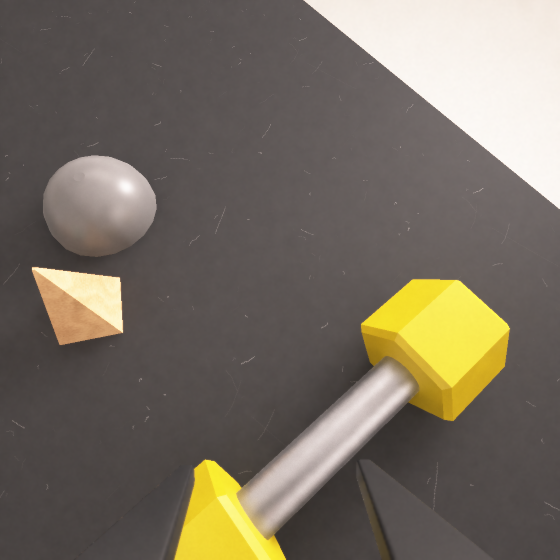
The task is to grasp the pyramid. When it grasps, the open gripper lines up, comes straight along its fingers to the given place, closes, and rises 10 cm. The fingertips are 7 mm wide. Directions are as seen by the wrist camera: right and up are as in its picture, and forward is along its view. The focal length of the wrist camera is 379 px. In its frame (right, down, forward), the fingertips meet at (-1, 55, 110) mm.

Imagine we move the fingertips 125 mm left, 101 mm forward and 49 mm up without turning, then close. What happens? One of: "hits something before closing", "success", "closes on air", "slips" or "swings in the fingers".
success

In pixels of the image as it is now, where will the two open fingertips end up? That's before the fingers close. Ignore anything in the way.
(9, 292) and (95, 290)

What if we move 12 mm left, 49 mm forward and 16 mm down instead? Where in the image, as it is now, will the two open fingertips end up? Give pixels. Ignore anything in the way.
(192, 451) and (304, 448)

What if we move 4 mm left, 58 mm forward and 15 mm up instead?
(214, 373) and (320, 371)

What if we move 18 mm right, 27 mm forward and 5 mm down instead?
(260, 450) and (390, 446)

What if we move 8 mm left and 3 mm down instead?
(166, 482) and (328, 477)

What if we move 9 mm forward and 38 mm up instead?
(200, 338) and (350, 335)

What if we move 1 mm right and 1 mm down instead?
(198, 478) and (360, 472)

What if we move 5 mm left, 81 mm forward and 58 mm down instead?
(221, 505) and (314, 502)
